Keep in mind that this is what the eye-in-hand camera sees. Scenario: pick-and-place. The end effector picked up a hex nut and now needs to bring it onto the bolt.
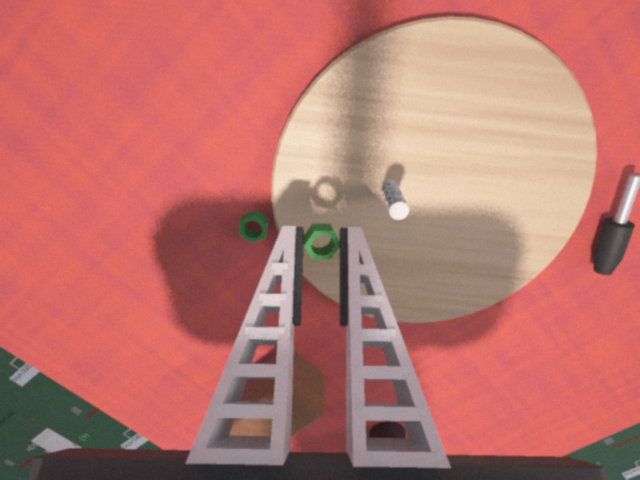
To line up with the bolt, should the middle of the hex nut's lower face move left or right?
right
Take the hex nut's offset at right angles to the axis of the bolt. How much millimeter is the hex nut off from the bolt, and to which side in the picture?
25 mm to the left
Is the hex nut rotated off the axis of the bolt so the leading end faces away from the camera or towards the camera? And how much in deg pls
towards, 3°
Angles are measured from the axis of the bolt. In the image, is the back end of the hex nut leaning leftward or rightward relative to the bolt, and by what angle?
Rightward, 10°
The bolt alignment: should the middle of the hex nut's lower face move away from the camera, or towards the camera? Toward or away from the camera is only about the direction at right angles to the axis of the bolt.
towards
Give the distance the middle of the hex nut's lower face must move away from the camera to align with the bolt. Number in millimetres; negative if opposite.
-3
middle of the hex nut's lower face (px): [319, 237]
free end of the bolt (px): [399, 211]
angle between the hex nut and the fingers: 43°
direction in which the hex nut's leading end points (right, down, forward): [-0.18, -0.47, 0.87]
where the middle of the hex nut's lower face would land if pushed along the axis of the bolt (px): [319, 235]
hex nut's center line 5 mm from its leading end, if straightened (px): [319, 245]
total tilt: 11°
